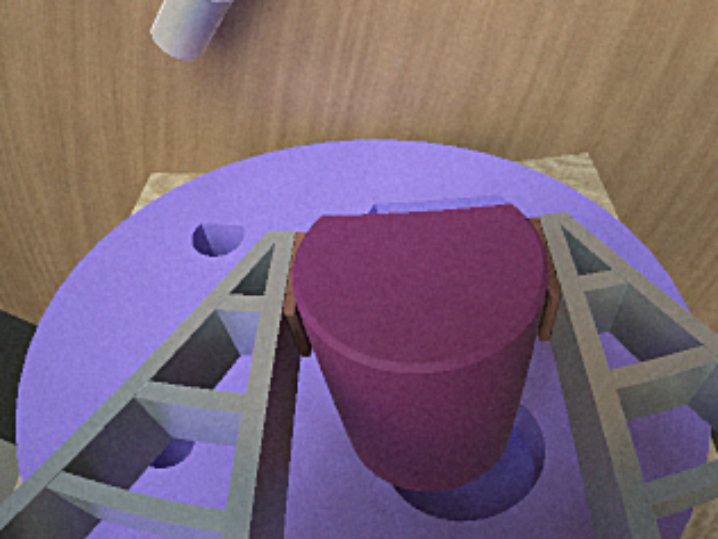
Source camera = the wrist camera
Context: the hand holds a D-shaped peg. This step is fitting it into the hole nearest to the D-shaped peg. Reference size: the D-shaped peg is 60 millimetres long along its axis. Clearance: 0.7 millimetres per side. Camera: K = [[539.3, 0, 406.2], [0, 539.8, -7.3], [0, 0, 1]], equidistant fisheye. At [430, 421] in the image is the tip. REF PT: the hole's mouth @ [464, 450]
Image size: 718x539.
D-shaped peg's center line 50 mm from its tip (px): [422, 298]
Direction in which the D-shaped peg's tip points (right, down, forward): [0.05, 0.92, 0.38]
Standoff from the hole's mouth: 10.5 mm
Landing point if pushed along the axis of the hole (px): [431, 436]
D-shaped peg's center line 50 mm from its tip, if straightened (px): [422, 298]
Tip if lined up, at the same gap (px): [466, 436]

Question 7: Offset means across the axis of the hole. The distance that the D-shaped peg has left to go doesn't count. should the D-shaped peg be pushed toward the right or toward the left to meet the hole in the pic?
toward the right

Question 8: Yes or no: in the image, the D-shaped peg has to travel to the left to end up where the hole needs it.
No

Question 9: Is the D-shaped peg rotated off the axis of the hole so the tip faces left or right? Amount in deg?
0°

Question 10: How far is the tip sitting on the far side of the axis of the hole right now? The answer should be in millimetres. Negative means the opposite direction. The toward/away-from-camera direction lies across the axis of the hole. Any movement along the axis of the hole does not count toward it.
3.9

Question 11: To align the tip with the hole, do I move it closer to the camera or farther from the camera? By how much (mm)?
Closer, 3.9 mm
